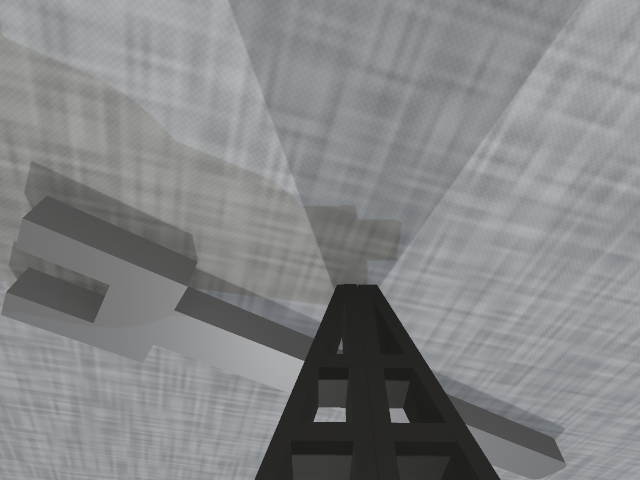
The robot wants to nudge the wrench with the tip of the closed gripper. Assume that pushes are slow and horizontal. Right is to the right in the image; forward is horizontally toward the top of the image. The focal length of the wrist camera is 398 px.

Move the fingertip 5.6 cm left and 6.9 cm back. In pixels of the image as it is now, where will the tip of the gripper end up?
[195, 433]

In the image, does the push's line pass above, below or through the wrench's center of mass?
Above it

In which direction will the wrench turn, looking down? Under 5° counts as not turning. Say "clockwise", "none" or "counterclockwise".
counterclockwise
